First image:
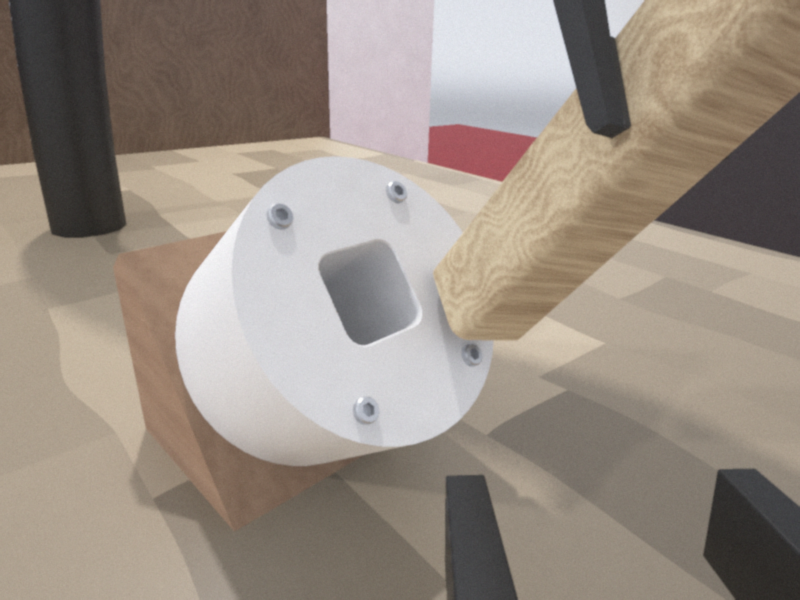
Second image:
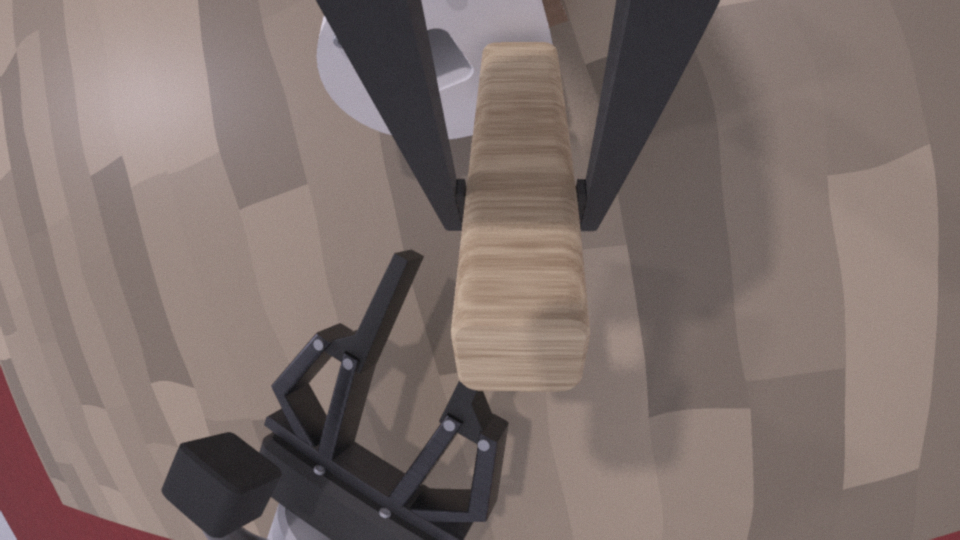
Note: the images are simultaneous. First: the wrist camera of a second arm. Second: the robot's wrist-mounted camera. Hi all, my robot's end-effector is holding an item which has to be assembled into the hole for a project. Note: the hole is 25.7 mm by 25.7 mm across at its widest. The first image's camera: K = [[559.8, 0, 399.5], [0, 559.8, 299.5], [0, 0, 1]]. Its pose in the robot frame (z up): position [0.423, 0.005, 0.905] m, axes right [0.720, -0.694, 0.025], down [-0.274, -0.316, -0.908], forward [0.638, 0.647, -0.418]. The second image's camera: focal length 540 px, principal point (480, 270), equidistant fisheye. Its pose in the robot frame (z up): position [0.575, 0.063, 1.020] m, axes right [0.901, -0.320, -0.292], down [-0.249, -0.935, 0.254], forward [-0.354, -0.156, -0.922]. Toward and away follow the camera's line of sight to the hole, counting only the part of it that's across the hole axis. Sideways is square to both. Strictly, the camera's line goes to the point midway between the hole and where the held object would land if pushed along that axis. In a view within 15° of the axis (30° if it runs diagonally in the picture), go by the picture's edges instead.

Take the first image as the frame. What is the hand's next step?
Tilt the item's back end 16° down in the image, pivoting on its tip. Twist it 22° counterclockwise, as seen from its back end. Shift the item 17.2 mm up in the image and 26.6 mm toward the camera. Then slide it straight in.
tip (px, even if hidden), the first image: (476, 304)
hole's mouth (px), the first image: (372, 290)
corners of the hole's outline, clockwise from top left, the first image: (313, 257), (388, 237), (425, 319), (355, 350)
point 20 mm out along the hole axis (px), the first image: (416, 262)
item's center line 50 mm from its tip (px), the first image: (591, 181)
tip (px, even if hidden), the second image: (520, 73)
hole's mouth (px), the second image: (426, 64)
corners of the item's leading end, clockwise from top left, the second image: (484, 43), (555, 43), (553, 102), (487, 102)
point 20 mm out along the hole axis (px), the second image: (427, 105)
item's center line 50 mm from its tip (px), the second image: (521, 160)
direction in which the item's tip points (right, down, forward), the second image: [0.05, -0.75, 0.66]
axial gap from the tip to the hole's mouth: 5.6 mm
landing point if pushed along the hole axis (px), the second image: (518, 63)
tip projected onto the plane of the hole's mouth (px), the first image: (463, 310)
